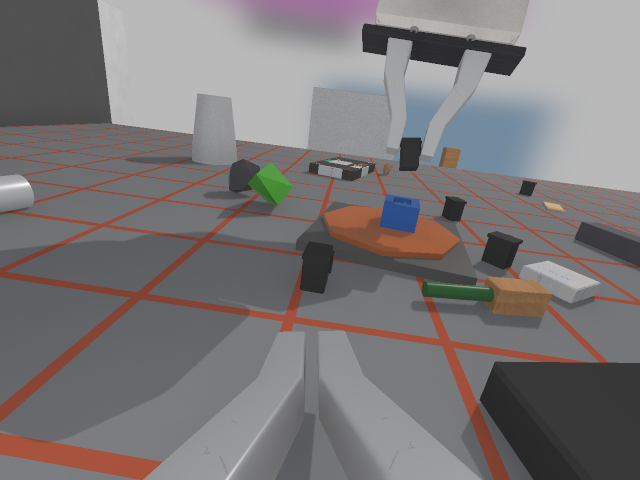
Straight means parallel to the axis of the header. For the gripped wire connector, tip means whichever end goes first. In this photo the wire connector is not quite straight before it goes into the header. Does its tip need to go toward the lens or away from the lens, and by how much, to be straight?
Away from the lens, 18°

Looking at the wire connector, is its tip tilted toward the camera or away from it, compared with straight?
toward

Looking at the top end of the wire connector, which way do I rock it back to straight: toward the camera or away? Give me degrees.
Toward the camera, 18°

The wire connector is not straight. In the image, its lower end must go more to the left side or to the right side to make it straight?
left

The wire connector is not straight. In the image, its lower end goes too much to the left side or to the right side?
right

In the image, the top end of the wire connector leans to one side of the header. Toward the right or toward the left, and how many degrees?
Toward the left, 9°
